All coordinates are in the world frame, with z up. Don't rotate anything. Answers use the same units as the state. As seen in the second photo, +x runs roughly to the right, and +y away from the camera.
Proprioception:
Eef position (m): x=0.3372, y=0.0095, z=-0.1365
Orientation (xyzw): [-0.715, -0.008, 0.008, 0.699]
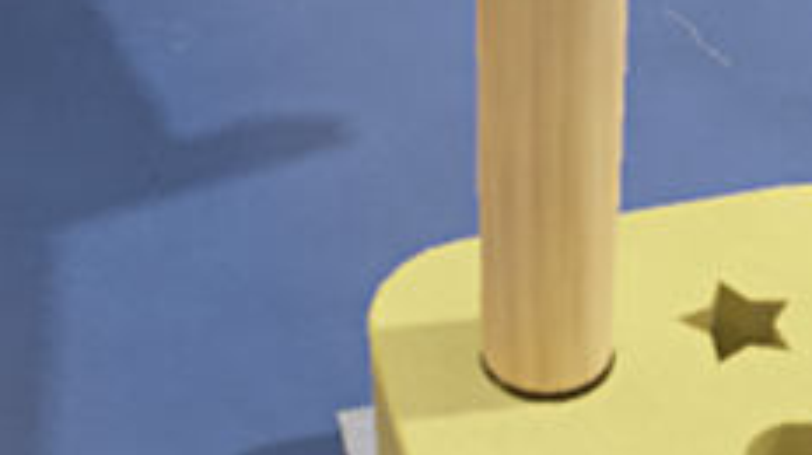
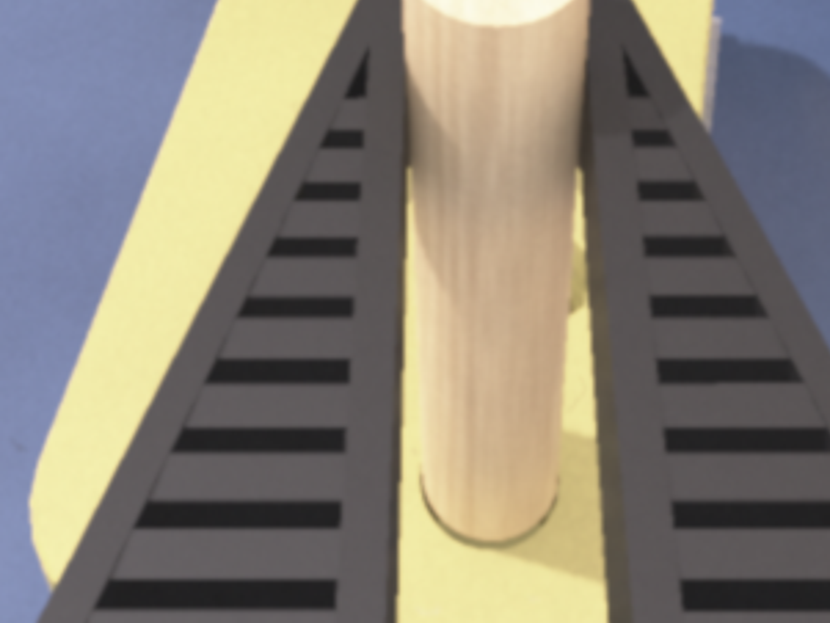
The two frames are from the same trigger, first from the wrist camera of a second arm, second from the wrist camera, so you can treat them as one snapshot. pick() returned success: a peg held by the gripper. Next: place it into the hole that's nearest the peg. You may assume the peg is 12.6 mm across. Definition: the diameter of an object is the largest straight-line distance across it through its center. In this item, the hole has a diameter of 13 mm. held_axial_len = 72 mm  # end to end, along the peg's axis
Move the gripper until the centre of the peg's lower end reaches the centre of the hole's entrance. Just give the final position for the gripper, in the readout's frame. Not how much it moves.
x=0.3371, y=0.0095, z=-0.1381
